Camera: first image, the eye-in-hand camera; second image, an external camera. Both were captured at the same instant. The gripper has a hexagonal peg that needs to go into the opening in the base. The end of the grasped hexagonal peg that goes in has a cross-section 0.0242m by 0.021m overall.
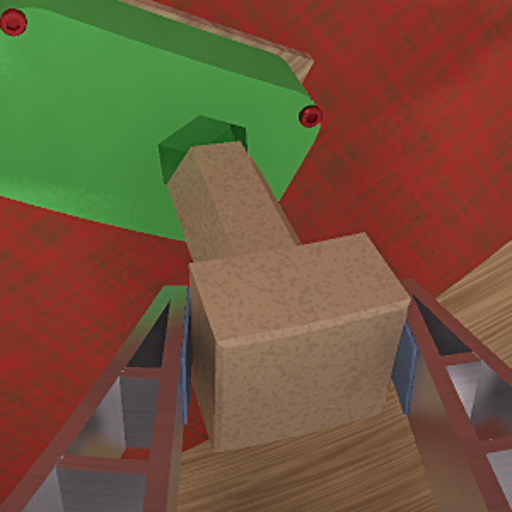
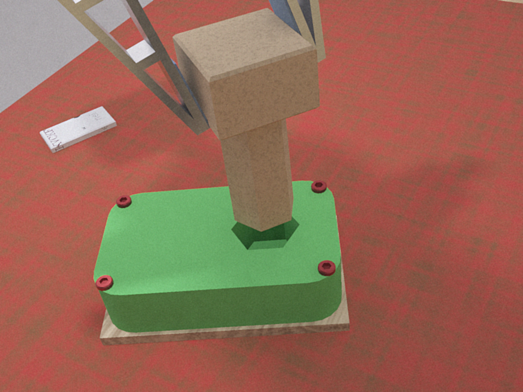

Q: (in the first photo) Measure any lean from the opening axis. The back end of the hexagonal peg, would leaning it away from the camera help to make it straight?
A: Yes
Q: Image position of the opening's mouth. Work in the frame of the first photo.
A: (204, 156)
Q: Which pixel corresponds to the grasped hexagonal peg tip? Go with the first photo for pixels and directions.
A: (213, 175)
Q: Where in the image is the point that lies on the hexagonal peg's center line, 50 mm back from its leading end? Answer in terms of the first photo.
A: (275, 312)
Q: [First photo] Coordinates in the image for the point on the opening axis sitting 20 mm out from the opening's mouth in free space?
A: (222, 203)
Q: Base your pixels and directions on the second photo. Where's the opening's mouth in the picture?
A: (265, 227)
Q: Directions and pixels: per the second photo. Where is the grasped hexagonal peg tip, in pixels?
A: (264, 211)
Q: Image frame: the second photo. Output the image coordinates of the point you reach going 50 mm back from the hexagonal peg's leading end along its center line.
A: (249, 96)
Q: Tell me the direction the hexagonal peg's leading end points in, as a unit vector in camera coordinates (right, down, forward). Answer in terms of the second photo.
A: [0.11, 0.76, 0.64]
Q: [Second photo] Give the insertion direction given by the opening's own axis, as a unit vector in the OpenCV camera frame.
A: [0.10, 0.74, 0.67]
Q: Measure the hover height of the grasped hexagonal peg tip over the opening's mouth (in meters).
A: 0.008 m
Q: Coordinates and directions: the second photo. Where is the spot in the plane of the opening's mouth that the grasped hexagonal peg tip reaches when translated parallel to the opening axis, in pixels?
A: (267, 227)
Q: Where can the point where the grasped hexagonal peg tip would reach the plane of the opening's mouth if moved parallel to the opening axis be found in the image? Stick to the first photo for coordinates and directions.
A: (206, 157)
